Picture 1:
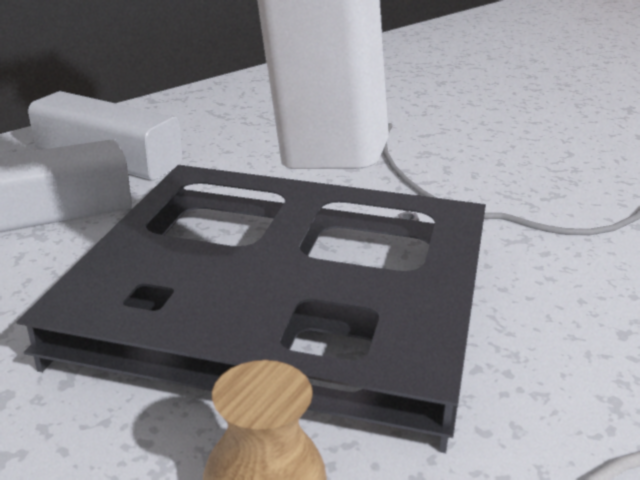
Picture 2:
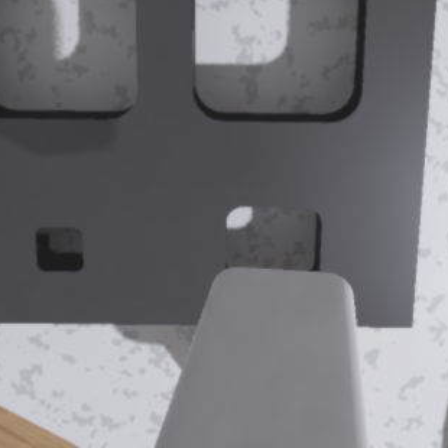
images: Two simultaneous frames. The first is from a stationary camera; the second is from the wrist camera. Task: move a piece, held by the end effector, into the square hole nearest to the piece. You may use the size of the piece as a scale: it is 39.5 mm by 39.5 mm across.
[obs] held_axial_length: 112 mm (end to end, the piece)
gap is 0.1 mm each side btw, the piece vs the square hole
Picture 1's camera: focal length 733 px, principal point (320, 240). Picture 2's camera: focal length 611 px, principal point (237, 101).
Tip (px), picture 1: (336, 150)
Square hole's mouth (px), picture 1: (330, 327)
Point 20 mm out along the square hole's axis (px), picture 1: (331, 291)
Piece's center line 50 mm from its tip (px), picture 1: (323, 27)
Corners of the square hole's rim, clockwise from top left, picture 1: (300, 296), (382, 309), (365, 363), (275, 347)
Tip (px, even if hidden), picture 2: (281, 333)
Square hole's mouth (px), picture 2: (273, 252)
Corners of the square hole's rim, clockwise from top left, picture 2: (226, 206), (322, 207), (319, 296), (225, 295)
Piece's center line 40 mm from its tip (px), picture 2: (270, 433)
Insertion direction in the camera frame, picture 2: [0.00, -0.19, 0.98]
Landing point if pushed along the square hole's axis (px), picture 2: (267, 222)
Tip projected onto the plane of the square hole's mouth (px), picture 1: (331, 310)

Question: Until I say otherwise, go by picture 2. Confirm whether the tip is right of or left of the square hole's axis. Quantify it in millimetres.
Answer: Left, 0.9 mm

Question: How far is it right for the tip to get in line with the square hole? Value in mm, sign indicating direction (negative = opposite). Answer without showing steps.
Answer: 0.9

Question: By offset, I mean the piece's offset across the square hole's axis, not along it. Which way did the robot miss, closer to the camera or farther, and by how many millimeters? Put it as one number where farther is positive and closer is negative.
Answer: -13.4 mm

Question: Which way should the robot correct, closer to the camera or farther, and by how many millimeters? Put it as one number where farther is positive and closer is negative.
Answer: +13.4 mm

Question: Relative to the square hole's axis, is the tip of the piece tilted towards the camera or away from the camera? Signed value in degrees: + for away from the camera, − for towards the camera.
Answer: 2

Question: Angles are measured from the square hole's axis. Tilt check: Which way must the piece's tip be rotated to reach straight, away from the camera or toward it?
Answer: The tip must be rotated 2° toward the camera.

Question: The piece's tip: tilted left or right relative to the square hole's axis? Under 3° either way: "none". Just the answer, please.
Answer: Right

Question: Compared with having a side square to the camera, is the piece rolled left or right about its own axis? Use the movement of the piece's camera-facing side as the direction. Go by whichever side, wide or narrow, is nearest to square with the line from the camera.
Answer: Left
